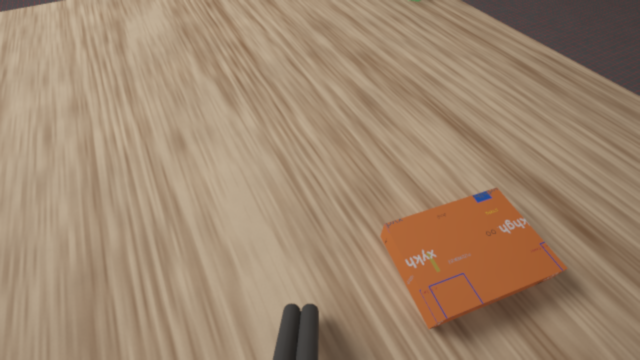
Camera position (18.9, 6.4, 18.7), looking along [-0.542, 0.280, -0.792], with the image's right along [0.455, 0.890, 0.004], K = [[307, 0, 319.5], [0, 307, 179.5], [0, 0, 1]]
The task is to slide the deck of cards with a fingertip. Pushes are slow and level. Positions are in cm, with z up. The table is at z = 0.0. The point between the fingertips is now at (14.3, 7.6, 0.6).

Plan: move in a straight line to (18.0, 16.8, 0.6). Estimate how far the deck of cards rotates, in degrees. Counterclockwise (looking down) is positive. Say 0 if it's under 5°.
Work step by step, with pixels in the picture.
The push goes from (301, 312) to (472, 296).
In the picture, it goes mostly right.
The center of mass is at (466, 251).
The push's line passes below the center of mass.
Pushing right, below the center of mass, turns it counterclockwise.
Answer: 30
